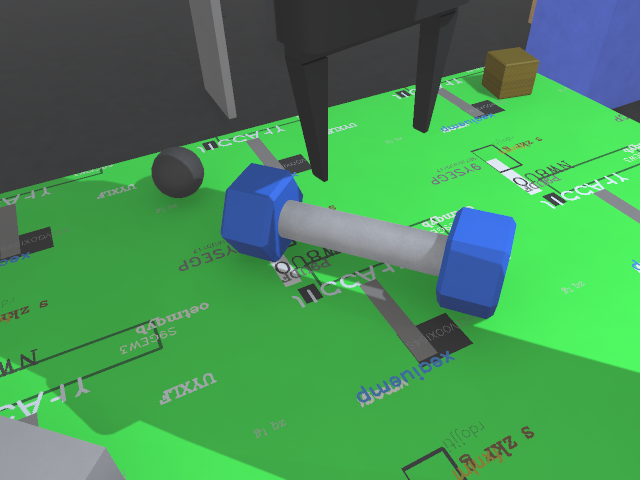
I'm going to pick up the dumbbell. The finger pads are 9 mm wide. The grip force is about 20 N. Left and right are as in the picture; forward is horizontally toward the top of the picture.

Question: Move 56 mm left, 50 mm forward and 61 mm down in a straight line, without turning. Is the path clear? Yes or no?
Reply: No
